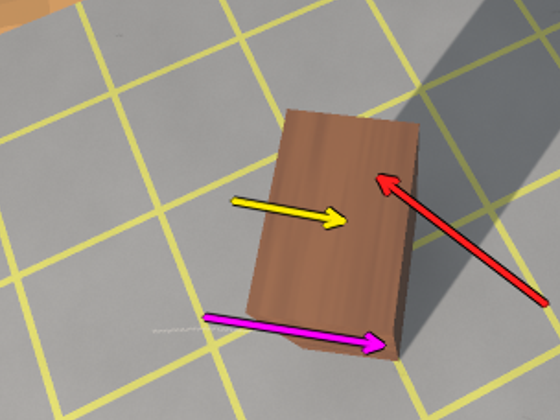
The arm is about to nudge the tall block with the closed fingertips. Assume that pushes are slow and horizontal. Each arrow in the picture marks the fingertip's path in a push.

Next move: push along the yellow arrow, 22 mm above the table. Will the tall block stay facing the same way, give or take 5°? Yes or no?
No
